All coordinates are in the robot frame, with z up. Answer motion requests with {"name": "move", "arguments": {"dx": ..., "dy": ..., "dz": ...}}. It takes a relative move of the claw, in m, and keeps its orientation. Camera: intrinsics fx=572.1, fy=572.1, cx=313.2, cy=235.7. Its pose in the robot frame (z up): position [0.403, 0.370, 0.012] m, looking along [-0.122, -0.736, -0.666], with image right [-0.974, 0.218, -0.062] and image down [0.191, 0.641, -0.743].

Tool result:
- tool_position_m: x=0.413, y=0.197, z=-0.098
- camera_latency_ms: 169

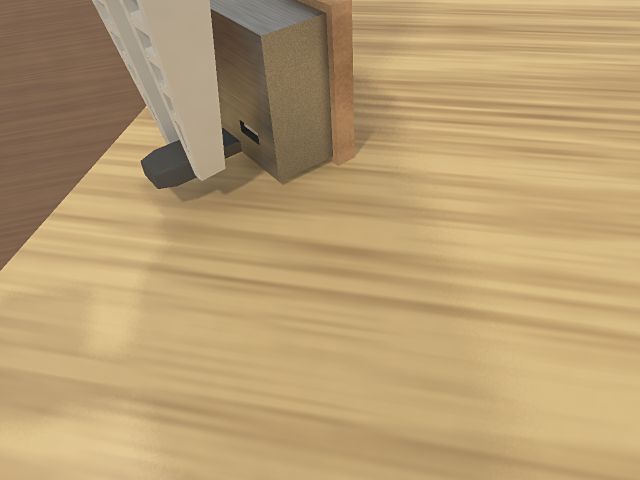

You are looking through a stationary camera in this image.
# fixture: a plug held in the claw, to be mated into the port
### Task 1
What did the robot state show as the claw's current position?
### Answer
x=0.413, y=0.197, z=-0.098

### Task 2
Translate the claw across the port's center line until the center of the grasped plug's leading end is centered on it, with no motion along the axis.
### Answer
{"name": "move", "arguments": {"dx": 0.000, "dy": 0.000, "dz": 0.000}}
